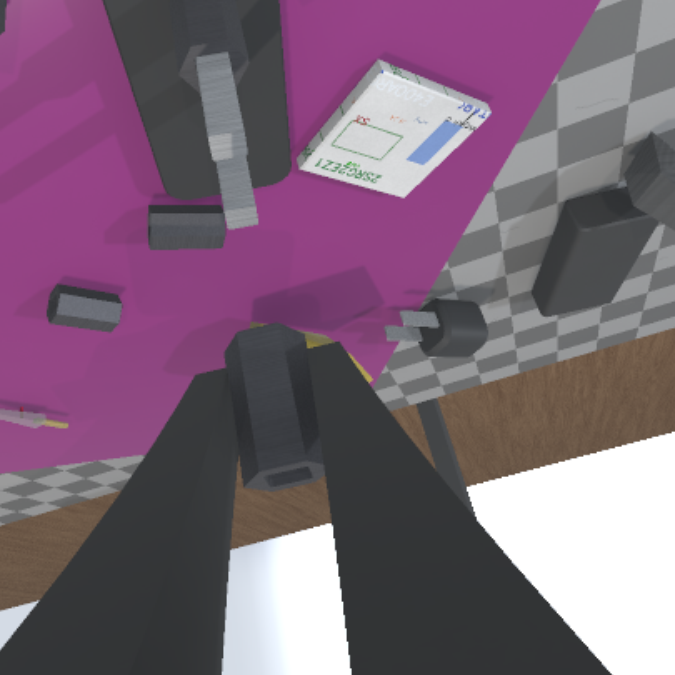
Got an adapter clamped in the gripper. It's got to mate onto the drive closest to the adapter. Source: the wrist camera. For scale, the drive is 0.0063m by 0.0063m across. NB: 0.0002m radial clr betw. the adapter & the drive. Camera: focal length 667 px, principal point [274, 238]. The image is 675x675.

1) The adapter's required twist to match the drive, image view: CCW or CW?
CW

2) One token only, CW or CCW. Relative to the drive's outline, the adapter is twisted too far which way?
CCW

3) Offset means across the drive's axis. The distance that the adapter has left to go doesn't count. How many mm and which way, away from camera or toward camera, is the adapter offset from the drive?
5.9 mm toward the camera.

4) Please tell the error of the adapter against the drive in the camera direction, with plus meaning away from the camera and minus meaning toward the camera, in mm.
-5.9 mm

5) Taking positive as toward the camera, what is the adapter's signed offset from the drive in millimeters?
+5.9 mm
